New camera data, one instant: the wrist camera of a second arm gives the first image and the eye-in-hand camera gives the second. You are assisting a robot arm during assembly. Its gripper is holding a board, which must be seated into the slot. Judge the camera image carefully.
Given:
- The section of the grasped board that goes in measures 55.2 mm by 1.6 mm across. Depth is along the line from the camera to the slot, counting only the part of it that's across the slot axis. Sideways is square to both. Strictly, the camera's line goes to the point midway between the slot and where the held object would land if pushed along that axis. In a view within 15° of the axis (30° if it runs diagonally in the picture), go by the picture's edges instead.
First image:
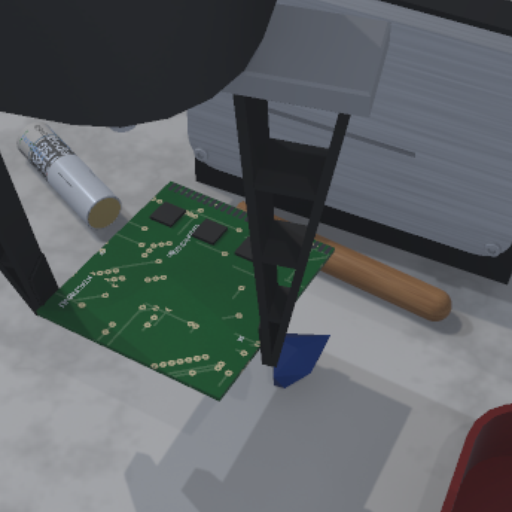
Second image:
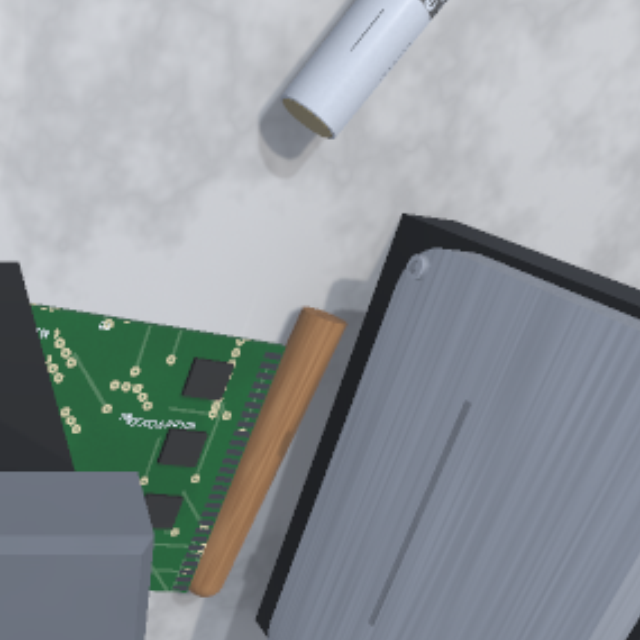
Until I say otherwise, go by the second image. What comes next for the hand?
Swing the board's tail end 2° toward the bottom of the picture and 6° further from the camera, pivoting on its leading end. Move the board 7 mm toward the bottom of the picture and 2 mm further from the camera. Then push it straight in.
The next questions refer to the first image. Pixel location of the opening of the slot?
[332, 129]
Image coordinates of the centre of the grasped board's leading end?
[250, 215]
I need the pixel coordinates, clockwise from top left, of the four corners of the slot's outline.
[254, 103], [414, 152], [413, 157], [254, 108]
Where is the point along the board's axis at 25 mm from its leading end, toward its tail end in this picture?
[206, 264]
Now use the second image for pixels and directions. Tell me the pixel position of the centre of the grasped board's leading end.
[231, 476]
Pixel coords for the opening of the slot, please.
[416, 520]
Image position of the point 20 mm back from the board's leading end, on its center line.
[142, 467]
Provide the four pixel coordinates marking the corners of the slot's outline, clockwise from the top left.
[464, 401], [470, 405], [373, 625], [368, 620]
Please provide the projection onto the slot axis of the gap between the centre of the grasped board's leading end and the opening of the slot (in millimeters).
45
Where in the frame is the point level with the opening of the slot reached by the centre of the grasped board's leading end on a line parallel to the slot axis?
[424, 485]
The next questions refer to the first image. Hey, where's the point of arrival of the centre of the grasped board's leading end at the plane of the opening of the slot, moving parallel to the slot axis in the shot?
[310, 127]
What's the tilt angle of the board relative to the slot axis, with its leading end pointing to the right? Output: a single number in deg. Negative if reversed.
+6
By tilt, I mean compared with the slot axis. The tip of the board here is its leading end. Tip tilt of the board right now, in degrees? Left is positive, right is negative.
-6°
